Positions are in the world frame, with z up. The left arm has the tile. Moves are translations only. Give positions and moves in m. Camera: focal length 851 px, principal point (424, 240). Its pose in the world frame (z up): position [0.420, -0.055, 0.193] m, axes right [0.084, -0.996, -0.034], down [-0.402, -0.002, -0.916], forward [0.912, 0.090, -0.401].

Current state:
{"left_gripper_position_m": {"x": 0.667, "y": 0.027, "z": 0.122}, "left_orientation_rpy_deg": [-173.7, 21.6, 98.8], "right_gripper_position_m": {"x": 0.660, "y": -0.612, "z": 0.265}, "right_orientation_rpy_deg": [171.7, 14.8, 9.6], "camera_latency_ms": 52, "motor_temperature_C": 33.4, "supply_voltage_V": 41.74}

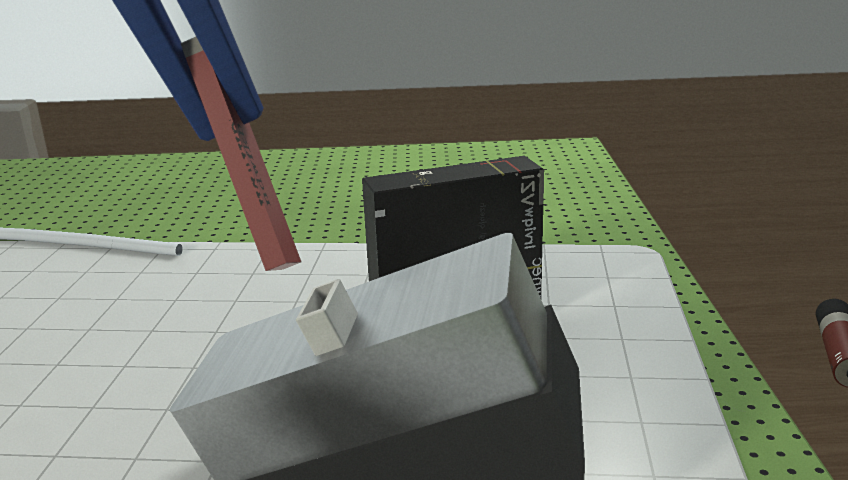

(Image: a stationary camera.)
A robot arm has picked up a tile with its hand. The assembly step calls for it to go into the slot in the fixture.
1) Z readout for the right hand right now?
0.265
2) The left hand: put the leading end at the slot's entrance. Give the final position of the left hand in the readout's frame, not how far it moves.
{"x": 0.670, "y": 0.018, "z": 0.110}
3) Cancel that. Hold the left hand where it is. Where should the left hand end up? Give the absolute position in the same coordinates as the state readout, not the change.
{"x": 0.667, "y": 0.027, "z": 0.122}
